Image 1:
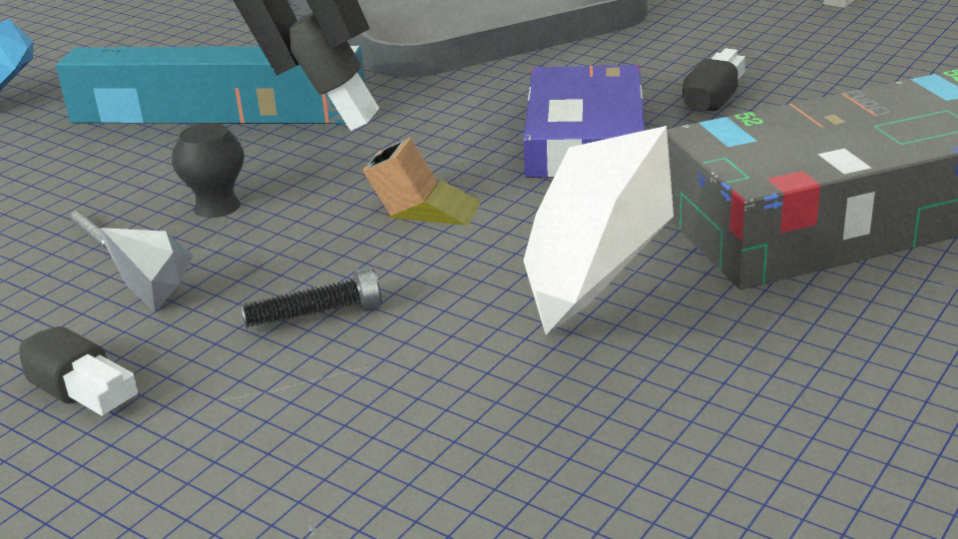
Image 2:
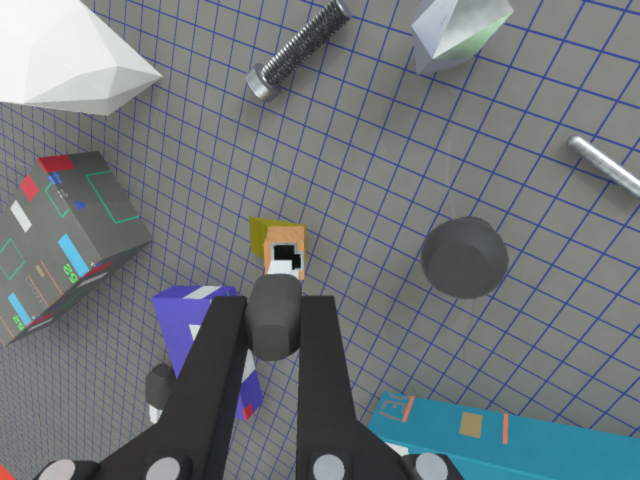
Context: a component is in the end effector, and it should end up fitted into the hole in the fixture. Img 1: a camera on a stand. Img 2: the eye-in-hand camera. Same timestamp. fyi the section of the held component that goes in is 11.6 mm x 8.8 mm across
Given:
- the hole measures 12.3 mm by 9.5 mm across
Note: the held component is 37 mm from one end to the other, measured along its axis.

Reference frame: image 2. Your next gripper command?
It's lined up and straight, so push it straight in.
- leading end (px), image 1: [365, 119]
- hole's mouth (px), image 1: [386, 154]
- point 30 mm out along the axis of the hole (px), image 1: [338, 75]
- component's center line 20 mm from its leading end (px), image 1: [332, 66]
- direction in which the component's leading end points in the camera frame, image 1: [0.49, 0.80, 0.35]
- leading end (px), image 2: [281, 276]
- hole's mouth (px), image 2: [284, 261]
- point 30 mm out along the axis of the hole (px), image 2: [277, 302]
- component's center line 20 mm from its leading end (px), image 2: [276, 307]
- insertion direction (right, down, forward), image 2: [-0.02, -0.34, 0.94]
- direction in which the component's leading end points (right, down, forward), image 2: [-0.02, -0.33, 0.95]
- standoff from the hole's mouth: 13.3 mm
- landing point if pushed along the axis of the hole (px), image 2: [284, 261]
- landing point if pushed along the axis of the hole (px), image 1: [386, 154]
